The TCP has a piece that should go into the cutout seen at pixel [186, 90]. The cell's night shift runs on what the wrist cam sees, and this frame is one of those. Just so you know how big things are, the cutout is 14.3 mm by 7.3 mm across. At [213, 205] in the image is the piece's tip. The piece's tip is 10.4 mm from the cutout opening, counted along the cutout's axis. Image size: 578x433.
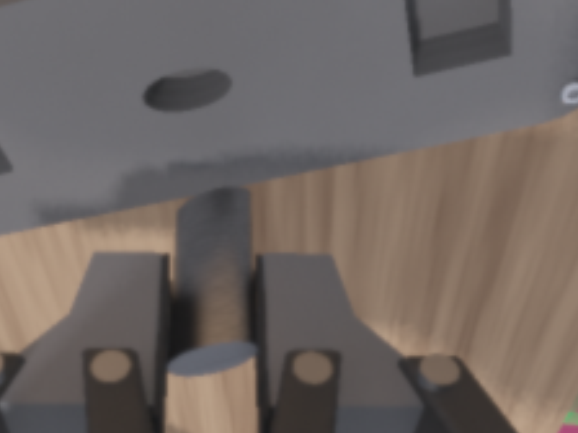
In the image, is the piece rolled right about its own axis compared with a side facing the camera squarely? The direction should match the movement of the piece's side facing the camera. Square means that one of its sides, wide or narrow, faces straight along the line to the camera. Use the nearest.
No
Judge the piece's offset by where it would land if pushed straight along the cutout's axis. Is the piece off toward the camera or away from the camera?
away from the camera
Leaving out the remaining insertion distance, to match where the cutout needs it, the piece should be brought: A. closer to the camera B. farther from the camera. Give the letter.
A
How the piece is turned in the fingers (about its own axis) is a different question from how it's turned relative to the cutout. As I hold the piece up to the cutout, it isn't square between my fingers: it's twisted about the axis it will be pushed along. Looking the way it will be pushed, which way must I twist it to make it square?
Clockwise
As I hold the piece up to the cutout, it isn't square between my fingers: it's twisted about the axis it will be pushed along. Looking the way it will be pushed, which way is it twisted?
Counterclockwise
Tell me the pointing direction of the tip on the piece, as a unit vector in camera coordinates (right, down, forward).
[0.01, -0.75, 0.66]
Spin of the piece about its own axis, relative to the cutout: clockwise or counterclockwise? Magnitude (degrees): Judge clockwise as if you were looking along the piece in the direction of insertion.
Counterclockwise, 10 degrees
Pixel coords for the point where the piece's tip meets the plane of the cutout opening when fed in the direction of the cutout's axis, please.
[214, 162]
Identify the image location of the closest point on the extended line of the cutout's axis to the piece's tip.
[184, 133]
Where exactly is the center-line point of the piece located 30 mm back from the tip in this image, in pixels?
[211, 359]
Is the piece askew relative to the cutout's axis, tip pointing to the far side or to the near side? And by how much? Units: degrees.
0 degrees
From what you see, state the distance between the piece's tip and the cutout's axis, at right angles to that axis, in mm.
15.0 mm
